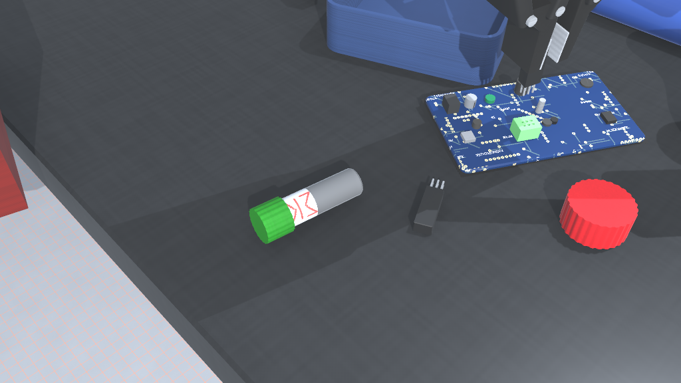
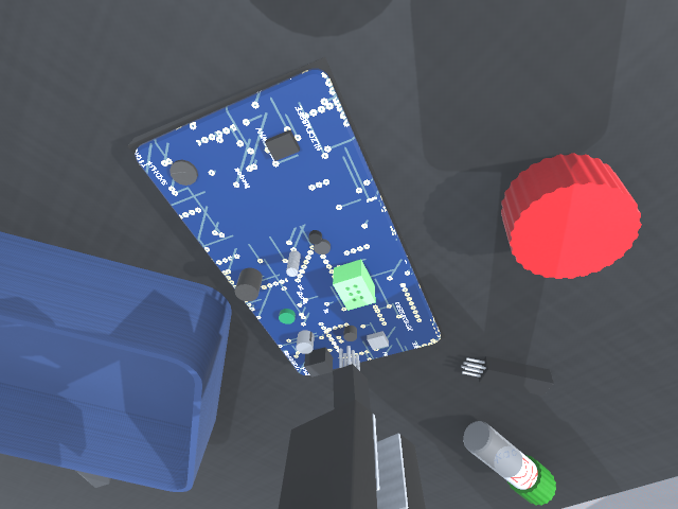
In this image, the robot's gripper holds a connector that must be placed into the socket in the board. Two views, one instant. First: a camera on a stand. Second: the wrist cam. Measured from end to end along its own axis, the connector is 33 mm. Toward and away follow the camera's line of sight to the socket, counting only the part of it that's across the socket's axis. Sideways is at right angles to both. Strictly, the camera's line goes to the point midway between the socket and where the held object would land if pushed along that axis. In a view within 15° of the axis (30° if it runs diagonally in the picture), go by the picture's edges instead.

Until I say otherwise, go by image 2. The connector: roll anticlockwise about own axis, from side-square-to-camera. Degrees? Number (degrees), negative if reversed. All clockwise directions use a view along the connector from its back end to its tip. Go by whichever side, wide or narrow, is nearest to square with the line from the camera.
27.0
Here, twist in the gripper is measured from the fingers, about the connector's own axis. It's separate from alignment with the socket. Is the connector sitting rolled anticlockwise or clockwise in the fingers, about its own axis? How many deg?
Clockwise, 8.9°
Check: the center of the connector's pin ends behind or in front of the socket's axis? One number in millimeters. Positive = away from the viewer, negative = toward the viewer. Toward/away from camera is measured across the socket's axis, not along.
5.2
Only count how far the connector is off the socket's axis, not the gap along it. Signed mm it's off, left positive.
1.5 mm
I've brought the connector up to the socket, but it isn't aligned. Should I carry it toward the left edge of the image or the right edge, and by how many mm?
The right edge, 1.5 mm
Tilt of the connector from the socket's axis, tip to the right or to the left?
Left
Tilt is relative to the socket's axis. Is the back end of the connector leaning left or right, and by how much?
Right, 3.8°
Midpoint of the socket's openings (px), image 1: [527, 122]
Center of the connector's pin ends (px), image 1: [526, 92]
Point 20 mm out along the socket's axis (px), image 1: [538, 93]
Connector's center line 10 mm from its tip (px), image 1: [530, 77]
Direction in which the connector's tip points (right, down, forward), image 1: [0.06, 0.60, 0.80]
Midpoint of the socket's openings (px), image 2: [354, 293]
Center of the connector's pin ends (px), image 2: [348, 352]
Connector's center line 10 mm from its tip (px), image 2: [351, 384]
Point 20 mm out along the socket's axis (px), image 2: [354, 343]
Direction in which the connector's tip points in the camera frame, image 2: [-0.04, -0.67, 0.74]
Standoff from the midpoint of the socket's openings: 18.8 mm
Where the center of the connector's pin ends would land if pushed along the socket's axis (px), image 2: [349, 305]
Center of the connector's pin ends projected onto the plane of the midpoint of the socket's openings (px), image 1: [517, 119]
